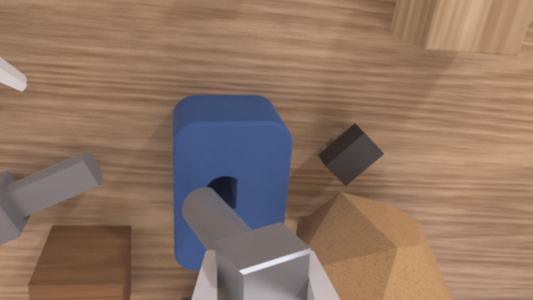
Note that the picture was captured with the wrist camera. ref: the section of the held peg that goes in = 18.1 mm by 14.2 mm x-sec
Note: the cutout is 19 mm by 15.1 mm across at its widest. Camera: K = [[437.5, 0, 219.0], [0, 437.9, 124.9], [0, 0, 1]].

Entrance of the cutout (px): (224, 194)
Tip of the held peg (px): (201, 206)
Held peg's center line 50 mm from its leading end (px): (257, 272)
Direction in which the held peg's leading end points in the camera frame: [-0.41, -0.28, 0.87]
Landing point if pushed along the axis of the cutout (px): (200, 194)
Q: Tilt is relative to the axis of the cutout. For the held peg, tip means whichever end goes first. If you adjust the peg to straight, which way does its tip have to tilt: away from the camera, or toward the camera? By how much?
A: Toward the camera, 2 degrees
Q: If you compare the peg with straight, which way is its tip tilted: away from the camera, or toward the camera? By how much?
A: Away from the camera, 2 degrees
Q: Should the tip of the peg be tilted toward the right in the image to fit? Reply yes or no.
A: yes
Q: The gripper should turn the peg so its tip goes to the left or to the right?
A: So the tip goes to the right.
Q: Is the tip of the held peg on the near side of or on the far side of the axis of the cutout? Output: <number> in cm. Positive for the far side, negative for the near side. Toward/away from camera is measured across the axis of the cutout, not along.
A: -0.2
